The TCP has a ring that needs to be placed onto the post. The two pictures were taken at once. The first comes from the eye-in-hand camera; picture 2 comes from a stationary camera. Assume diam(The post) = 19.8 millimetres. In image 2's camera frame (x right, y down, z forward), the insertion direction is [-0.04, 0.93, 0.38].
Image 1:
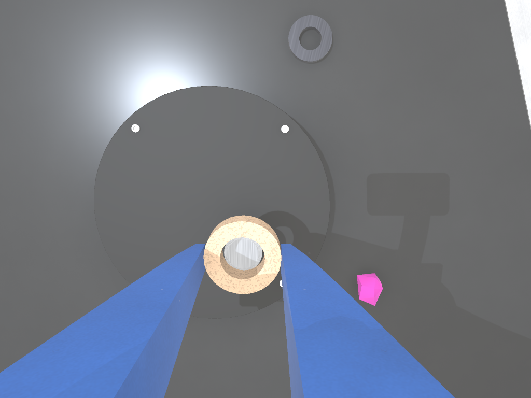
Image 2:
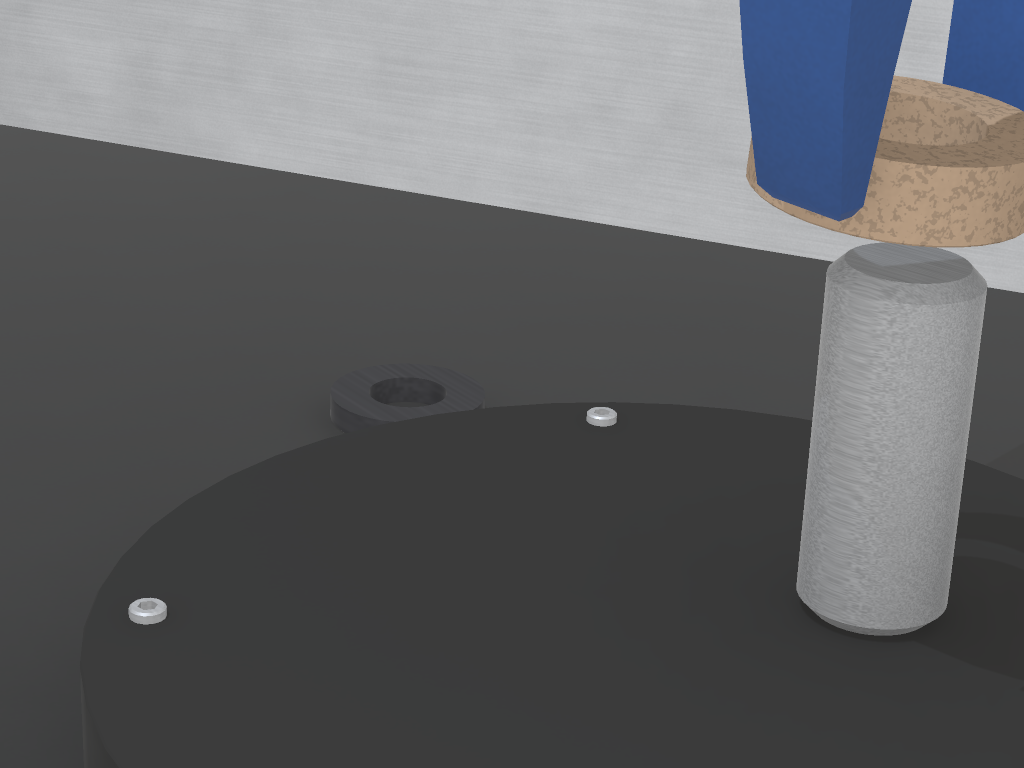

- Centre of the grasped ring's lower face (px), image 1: (243, 250)
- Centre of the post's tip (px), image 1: (242, 254)
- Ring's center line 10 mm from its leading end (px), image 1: (242, 258)
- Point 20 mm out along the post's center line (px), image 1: (239, 267)
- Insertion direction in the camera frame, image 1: [0.00, -0.16, 0.99]
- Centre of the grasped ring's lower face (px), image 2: (889, 194)
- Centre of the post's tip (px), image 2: (908, 262)
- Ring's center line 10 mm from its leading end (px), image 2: (903, 117)
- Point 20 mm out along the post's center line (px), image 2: (925, 105)
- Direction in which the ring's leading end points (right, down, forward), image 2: [-0.10, 0.90, 0.42]
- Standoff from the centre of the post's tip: 7.7 mm
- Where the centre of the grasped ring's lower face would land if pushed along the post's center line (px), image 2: (883, 252)
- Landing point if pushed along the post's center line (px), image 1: (244, 246)
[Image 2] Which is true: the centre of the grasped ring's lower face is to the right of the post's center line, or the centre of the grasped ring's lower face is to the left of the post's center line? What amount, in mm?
3.2 mm left
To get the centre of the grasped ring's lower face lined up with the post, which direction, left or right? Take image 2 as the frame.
Right
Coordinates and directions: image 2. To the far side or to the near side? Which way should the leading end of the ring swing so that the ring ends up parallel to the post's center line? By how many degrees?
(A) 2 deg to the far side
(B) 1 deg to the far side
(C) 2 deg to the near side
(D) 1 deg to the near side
C
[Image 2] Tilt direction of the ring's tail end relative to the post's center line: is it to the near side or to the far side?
Near side
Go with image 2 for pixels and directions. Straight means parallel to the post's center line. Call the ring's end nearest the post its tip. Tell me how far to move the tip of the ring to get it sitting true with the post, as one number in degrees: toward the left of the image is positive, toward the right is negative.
-4°
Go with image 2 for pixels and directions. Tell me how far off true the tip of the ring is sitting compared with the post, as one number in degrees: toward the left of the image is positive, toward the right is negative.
4°
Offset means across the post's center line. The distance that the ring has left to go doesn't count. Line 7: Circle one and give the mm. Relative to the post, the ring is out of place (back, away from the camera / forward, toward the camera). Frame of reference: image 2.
Back, away from the camera, 2.9 mm
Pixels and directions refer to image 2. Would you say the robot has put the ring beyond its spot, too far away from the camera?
Yes
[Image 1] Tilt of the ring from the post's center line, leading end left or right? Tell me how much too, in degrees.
1 deg left
